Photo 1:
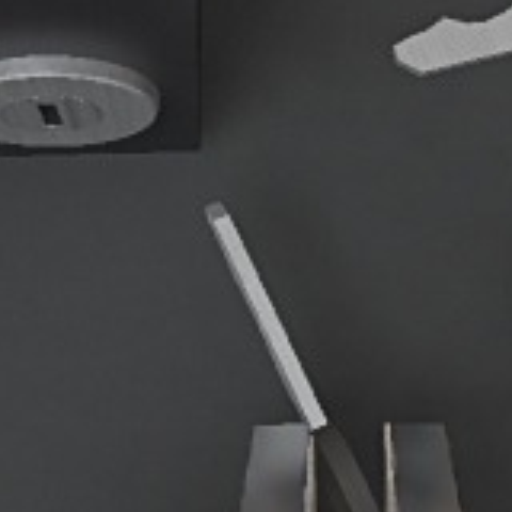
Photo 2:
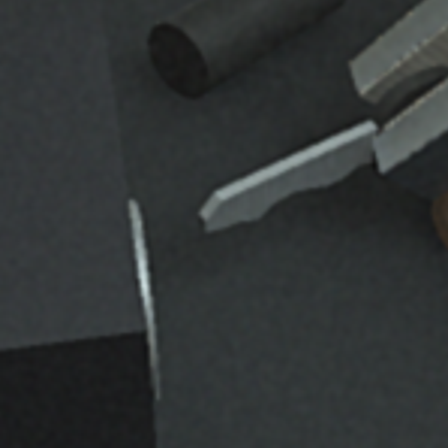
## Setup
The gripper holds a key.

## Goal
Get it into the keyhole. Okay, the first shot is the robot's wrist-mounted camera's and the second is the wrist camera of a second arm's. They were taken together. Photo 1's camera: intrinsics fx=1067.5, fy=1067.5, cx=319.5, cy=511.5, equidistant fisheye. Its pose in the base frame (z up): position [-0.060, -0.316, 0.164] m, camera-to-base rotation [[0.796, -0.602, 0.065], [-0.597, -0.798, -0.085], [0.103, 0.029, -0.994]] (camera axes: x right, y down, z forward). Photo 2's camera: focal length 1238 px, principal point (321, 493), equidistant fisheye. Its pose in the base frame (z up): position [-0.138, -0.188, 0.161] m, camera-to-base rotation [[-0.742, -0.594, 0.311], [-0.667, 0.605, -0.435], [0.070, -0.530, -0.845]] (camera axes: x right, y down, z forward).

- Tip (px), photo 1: (212, 206)
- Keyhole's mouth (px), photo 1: (50, 114)
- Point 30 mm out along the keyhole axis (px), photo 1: (44, 333)
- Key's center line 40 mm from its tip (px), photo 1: (335, 467)
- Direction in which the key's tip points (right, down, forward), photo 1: [-0.42, -0.90, -0.05]
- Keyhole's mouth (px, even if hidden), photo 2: (146, 300)
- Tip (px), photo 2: (202, 222)
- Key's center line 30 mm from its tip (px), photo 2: (352, 152)
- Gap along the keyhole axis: 11.3 mm
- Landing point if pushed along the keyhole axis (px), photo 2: (132, 230)
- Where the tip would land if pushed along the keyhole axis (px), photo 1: (212, 130)
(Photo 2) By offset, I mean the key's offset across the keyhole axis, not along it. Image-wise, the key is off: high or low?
High
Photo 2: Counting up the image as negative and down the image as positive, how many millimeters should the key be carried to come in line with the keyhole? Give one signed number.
+10.6 mm
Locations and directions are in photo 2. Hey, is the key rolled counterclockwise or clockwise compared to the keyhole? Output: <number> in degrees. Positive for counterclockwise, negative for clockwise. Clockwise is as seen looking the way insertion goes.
0
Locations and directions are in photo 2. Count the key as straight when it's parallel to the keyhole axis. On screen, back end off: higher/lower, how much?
Higher, 19°
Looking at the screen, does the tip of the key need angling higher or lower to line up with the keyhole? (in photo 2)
Higher
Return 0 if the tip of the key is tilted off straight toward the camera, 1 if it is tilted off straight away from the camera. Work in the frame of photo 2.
0
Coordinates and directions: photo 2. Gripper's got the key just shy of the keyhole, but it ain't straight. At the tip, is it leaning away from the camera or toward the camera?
Toward
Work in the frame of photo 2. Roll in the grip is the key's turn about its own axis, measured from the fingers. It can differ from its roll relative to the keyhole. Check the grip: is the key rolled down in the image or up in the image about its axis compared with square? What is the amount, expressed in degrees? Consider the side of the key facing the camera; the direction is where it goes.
Up, 7°
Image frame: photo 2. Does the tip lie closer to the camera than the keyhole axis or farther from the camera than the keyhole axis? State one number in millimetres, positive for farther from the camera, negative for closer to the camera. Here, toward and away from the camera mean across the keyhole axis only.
+20.7
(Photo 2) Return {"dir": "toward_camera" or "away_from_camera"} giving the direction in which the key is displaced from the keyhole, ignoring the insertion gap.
{"dir": "away_from_camera"}
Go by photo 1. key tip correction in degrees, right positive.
24
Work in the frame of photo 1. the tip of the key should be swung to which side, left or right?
right
